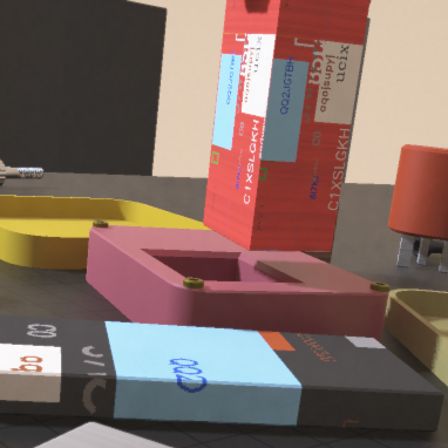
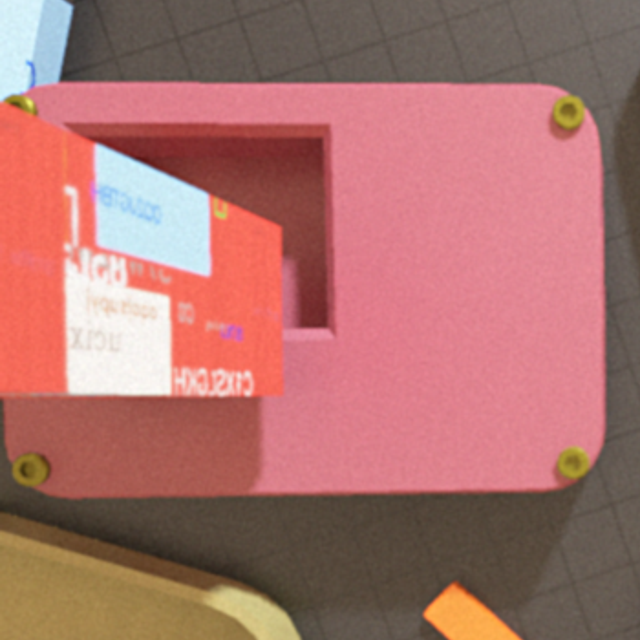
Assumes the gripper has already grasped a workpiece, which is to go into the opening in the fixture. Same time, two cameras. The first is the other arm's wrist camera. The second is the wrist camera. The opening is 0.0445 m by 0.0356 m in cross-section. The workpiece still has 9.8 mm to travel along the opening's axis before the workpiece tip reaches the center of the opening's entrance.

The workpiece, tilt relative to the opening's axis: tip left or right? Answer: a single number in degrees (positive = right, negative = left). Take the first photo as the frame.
0

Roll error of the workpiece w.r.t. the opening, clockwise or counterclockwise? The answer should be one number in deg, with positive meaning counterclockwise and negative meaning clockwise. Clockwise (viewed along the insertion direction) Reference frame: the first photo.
0

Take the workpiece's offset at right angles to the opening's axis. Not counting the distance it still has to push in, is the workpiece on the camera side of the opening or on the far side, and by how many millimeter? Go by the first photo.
On the far side, 6 mm.

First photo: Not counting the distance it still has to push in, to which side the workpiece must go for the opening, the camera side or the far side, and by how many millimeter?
To the camera side, 6 mm.

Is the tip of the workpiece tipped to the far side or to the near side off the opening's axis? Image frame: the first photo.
Far side

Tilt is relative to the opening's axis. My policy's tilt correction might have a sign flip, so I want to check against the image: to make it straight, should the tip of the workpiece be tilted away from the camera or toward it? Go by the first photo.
The tip should be tilted toward the camera.

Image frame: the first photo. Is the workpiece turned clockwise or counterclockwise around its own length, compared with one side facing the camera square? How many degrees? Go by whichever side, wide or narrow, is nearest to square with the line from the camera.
Counterclockwise, 28 degrees
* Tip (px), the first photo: (264, 238)
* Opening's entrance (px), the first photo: (218, 265)
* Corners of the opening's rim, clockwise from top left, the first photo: (146, 249), (238, 253), (296, 281), (193, 279)
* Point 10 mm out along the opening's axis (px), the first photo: (221, 235)
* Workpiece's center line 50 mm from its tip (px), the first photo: (284, 82)
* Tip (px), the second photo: (172, 312)
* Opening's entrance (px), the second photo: (199, 232)
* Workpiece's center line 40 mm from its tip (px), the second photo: (26, 286)
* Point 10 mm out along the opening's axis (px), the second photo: (175, 223)
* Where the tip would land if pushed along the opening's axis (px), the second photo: (197, 316)
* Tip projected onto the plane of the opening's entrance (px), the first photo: (260, 266)

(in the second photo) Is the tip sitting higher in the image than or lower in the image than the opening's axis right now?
Lower
